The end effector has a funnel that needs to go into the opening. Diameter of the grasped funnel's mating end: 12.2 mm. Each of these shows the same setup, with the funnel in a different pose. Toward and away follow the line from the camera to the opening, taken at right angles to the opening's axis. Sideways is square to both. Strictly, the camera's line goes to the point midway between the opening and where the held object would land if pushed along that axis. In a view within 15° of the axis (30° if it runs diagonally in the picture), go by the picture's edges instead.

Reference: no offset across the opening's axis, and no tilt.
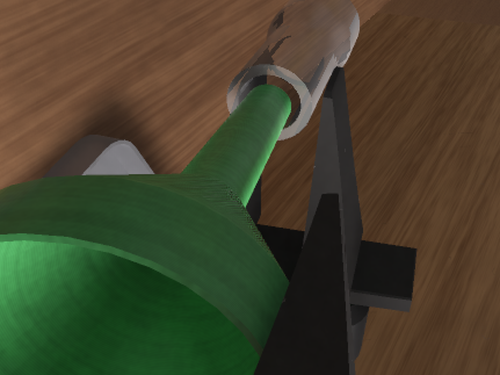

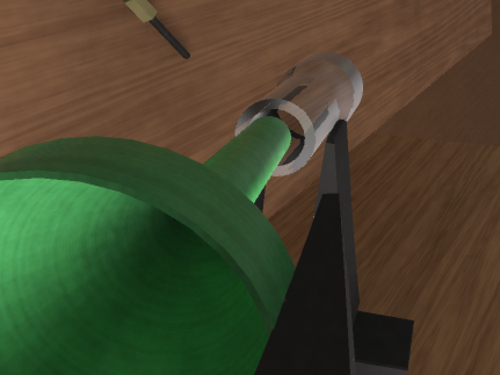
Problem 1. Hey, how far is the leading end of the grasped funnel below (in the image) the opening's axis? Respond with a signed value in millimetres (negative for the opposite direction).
-2

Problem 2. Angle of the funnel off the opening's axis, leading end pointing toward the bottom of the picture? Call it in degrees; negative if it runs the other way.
-3

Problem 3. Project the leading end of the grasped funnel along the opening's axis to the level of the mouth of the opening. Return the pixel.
[275, 130]

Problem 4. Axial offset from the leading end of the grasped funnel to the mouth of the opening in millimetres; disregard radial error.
5 mm

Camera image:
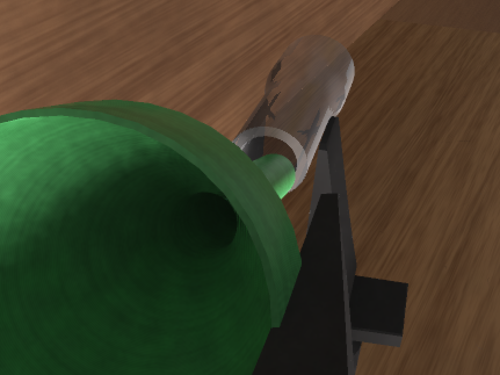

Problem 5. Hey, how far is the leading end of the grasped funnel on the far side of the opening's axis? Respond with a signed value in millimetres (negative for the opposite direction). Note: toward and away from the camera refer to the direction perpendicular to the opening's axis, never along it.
-2

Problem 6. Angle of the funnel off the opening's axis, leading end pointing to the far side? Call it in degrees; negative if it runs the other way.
17

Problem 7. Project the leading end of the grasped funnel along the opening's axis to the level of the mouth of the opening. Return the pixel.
[281, 160]

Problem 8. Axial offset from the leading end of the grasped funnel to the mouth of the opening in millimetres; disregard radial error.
7 mm

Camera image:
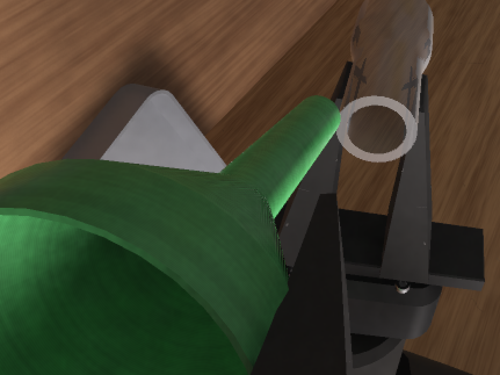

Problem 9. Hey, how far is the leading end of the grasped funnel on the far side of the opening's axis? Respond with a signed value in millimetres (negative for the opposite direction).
-2

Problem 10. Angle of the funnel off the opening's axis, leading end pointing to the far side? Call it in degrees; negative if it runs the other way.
8

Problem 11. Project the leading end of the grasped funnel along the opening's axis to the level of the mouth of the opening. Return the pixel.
[321, 109]

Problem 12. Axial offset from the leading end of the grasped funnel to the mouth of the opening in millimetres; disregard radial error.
3 mm

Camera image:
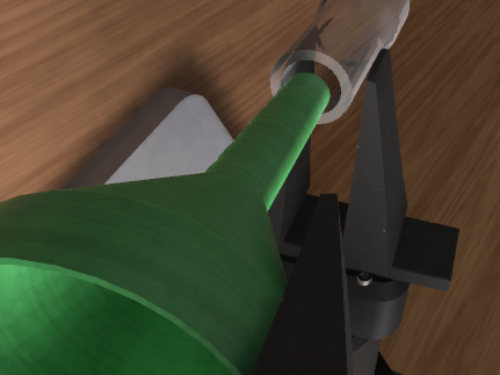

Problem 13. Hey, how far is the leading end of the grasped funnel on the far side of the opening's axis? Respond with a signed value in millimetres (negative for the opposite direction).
0

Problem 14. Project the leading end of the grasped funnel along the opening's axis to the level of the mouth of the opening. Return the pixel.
[311, 87]

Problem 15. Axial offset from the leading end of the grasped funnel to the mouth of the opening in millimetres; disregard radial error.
3 mm

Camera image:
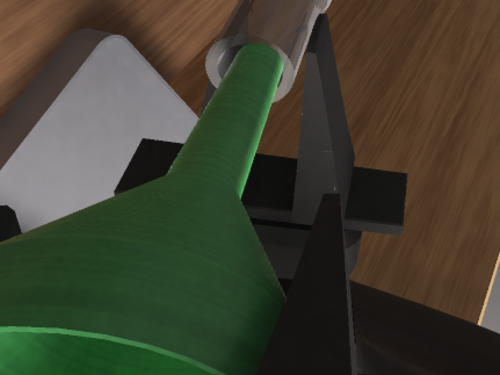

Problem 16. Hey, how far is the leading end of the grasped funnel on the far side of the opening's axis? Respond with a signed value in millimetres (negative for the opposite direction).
-4

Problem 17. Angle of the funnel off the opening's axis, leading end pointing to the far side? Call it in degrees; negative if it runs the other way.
0

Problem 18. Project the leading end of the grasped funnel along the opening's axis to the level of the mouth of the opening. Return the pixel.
[260, 61]

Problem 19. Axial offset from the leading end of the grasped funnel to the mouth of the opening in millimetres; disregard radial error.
1 mm
